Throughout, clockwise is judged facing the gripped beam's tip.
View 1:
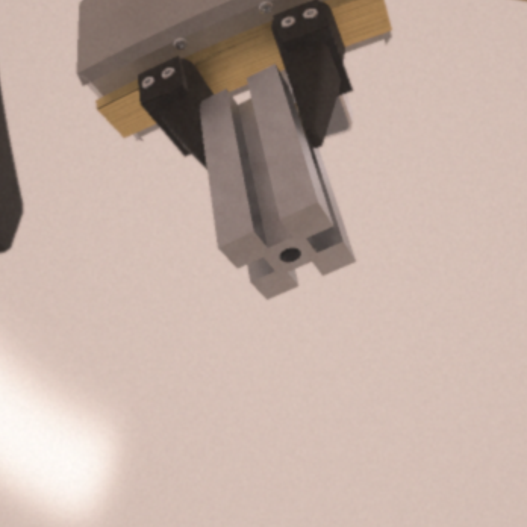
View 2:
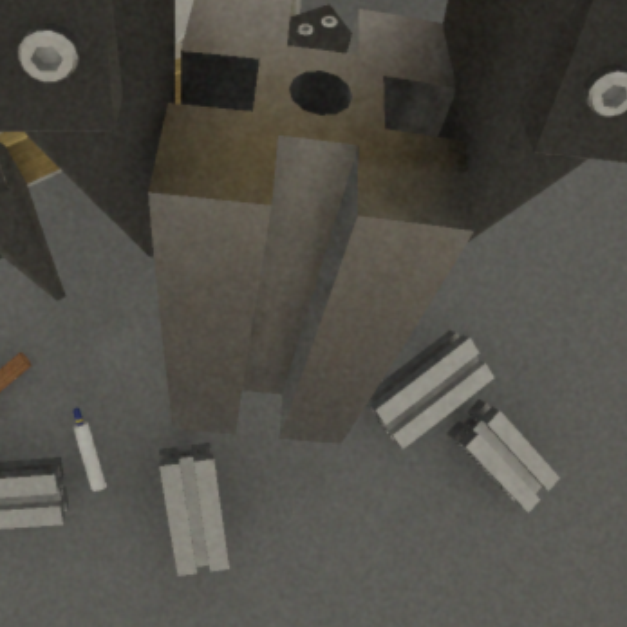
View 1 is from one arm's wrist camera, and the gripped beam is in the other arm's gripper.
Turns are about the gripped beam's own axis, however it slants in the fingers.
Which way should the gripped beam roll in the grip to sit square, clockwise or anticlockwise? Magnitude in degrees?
clockwise, 5 degrees

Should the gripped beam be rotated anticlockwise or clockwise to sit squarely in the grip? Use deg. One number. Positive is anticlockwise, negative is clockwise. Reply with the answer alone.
-5
